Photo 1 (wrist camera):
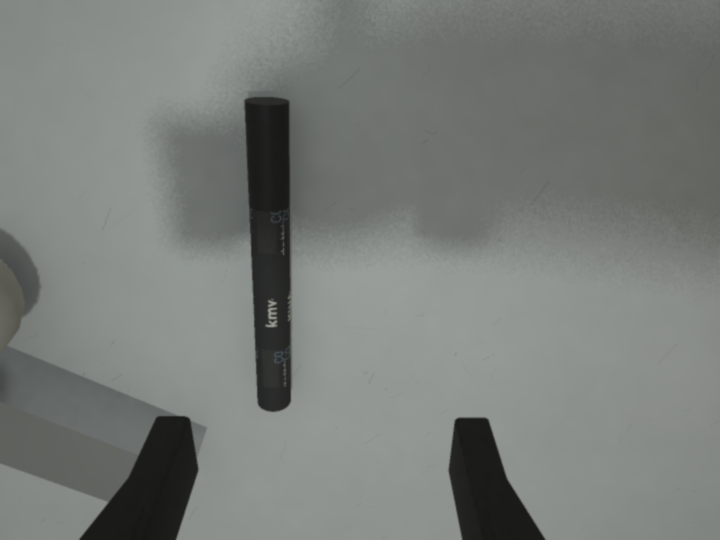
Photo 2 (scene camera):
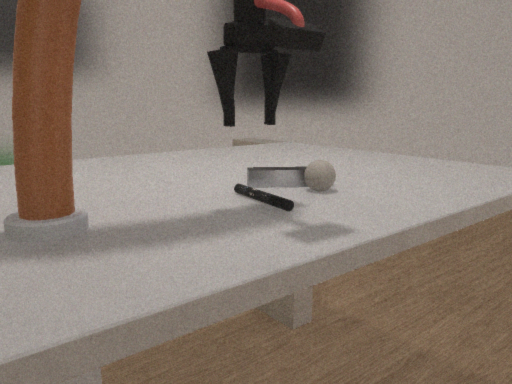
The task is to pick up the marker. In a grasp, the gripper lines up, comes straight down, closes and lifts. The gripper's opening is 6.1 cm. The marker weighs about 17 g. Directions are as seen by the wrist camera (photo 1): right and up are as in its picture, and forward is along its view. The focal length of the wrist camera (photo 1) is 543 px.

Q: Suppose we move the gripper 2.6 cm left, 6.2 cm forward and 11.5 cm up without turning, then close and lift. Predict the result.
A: The fingers miss it, and close on air.

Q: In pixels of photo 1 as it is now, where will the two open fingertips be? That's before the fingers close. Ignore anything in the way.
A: (174, 60) and (347, 63)

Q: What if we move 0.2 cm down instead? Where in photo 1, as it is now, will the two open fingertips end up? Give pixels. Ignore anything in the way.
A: (195, 451) and (451, 452)
